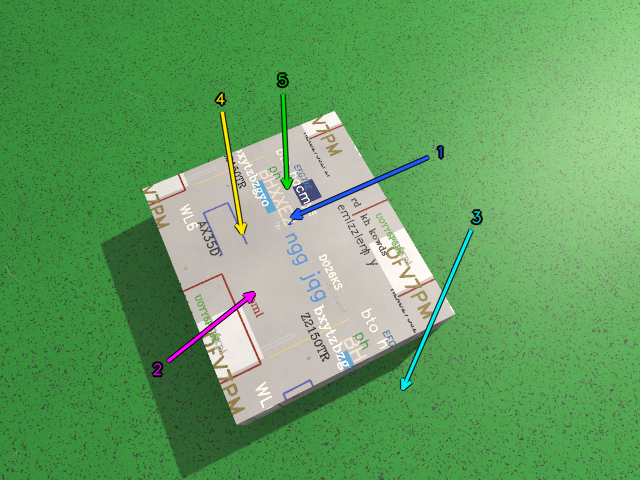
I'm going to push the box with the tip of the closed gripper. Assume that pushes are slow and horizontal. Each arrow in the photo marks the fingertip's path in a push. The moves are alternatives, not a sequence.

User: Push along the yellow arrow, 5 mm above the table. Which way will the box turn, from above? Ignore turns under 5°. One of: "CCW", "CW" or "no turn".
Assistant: CCW

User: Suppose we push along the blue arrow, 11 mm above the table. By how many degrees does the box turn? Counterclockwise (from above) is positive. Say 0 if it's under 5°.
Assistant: 24
